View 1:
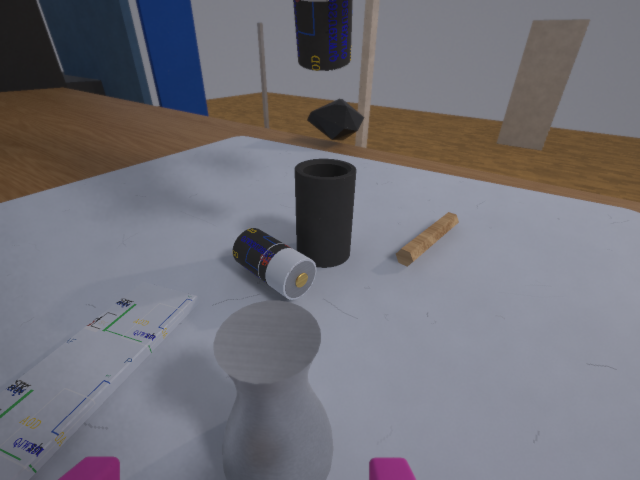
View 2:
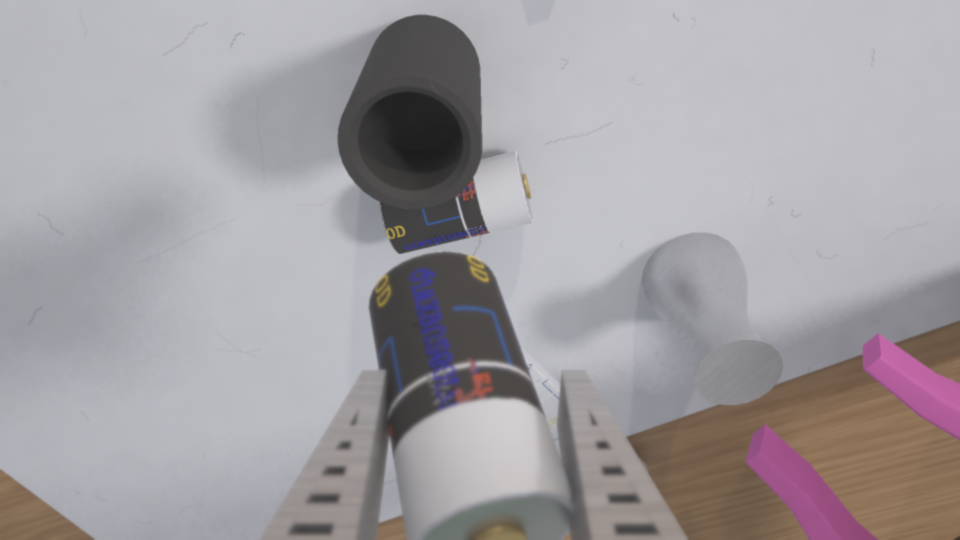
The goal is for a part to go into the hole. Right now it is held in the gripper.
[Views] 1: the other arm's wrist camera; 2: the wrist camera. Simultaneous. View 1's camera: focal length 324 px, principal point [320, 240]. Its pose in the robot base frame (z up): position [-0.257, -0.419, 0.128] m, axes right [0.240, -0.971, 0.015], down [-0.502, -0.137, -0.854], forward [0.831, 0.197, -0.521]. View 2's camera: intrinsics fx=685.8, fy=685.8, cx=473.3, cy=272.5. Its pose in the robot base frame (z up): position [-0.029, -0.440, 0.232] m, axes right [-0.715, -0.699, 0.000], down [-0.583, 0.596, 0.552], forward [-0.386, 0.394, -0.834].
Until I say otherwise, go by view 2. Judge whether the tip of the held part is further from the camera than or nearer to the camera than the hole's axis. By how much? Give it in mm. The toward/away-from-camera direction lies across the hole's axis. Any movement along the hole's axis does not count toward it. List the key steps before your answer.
View 2: tip at [433, 298], hole at [410, 146]
View 1: tip at [324, 61], hole at [325, 167]
Let g be the gap along the axis, d the offset away from view 2's camera, and s the offset to the right in view 2
s ≈ 10.0 mm
In view 2 it looks 28.3 mm out along the axis: 0.4 g + 0.91 d - 0.06 s = 28.3
In view 1 it looks 51.4 mm out along the axis: 0.95 g - 0.12 d - 0.3 s = 51.4
Solving: g = 58.1 mm, d = 6.2 mm
So: further, 6.2 mm
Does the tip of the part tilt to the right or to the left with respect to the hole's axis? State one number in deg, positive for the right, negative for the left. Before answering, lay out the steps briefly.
Tip at [433, 298]
30 mm back along its center line: [466, 425]
If it were straight, that would be at [424, 406]
The difference has a component of 45.6 px to the right
At about 6.02 px/mm, that's 45.6 / 6.02 = 7.6 mm
Its back end leans asin(7.6 / 30) = 15° that way, so its tip points to the left
So: -15
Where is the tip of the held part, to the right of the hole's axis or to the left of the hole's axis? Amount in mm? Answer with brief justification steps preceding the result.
Tip at [433, 298], hole at [410, 146]
Gap along the axis ≈ 58.3 mm
Pushed straight in, it lands at [444, 172]
Its miss has a component of 37.6 px to the right
Scale that way ≈ 3.76 px/mm
Offset = 37.6 / 3.76 = 10.0 mm
So: right, 10.0 mm
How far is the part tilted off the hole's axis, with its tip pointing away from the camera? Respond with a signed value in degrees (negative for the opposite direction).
-9
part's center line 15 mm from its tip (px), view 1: [323, 25]
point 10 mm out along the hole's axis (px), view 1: [325, 151]
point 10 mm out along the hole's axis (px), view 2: [407, 161]
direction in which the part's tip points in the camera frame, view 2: [-0.22, -0.69, 0.69]
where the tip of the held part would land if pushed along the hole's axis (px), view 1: [322, 174]
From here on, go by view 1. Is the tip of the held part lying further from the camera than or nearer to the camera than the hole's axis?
nearer
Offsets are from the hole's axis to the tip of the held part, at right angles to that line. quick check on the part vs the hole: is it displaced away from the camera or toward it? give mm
toward the camera, 11.6 mm
